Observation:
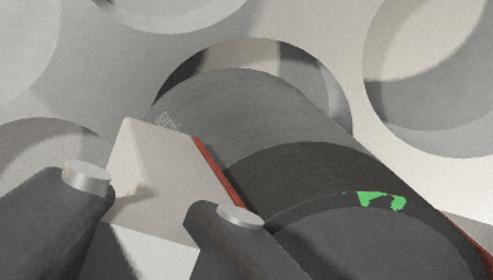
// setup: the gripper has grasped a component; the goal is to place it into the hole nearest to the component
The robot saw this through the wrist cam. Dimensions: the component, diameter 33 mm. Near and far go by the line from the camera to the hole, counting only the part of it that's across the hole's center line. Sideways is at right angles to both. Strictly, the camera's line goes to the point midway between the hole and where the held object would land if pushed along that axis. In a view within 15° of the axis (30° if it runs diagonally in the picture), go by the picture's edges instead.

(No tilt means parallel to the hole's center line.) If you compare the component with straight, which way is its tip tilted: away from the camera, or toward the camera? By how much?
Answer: Toward the camera, 4 degrees
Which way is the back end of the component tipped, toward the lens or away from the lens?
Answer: Away from the lens
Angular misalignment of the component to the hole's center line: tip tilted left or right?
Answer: left
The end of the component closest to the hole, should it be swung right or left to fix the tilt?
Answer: It should be swung right.
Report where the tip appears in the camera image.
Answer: (228, 165)
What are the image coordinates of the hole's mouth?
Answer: (248, 137)
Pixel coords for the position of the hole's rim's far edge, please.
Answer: (293, 222)
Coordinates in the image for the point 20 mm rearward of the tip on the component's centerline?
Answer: (258, 206)
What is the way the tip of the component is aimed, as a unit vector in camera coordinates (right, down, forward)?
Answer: [0.01, -0.27, 0.96]
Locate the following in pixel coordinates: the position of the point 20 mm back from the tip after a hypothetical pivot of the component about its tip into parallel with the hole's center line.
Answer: (246, 203)
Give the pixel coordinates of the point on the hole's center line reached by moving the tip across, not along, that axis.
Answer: (260, 158)
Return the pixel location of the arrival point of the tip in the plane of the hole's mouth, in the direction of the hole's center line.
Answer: (218, 144)
